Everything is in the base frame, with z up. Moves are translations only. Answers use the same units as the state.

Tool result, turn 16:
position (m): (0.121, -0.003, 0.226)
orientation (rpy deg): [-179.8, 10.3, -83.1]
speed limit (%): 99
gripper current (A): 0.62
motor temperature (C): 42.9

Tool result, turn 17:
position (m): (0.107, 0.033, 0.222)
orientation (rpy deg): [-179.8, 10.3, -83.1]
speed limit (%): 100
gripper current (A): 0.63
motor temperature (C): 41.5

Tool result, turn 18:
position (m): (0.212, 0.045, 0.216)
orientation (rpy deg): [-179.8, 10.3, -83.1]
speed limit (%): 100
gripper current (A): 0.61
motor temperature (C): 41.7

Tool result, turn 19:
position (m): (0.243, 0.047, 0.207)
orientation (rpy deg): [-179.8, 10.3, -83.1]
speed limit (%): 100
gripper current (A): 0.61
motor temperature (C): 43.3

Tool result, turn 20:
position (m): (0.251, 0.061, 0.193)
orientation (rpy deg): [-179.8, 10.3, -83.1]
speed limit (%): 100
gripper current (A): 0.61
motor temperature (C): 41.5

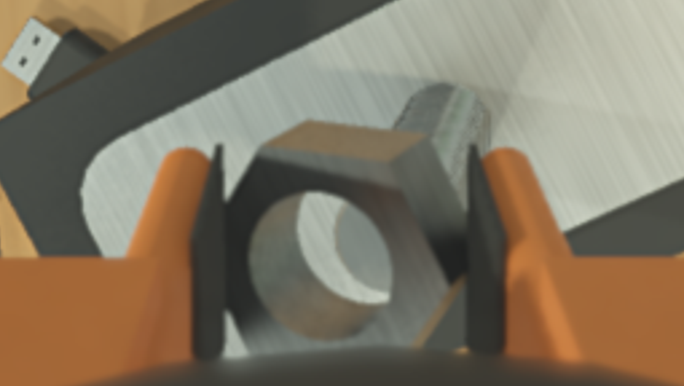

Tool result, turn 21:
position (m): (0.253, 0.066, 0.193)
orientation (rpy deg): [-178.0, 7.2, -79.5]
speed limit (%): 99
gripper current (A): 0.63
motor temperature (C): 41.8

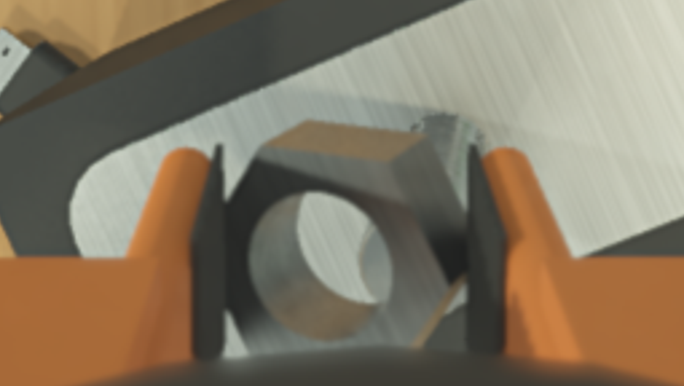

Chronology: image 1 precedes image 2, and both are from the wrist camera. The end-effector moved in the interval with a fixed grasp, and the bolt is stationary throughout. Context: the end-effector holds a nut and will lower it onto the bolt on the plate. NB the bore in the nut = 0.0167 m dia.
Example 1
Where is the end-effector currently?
(0.253, 0.066, 0.193)
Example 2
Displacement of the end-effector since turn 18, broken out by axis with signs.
(0.041, 0.021, -0.023)
